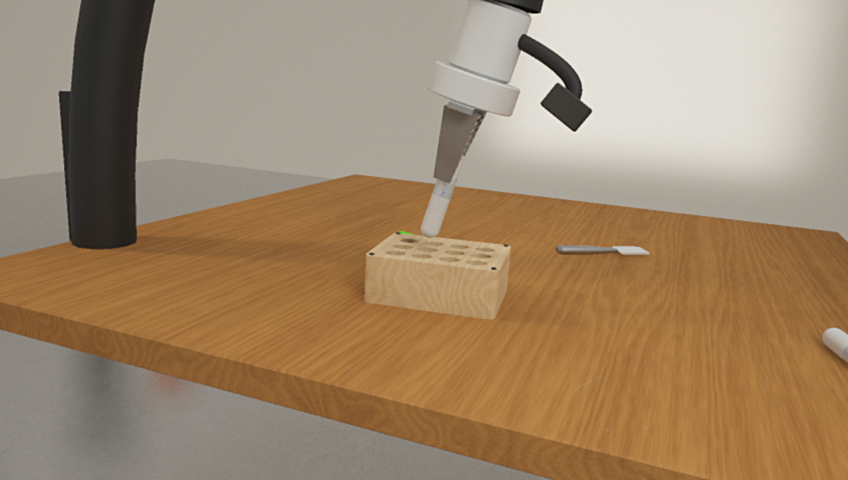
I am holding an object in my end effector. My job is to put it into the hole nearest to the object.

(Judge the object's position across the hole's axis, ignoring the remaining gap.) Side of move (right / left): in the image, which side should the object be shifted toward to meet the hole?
Right

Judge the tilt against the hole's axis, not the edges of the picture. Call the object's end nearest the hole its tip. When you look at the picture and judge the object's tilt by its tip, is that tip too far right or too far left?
The tip is too far left.

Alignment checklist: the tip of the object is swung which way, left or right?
left
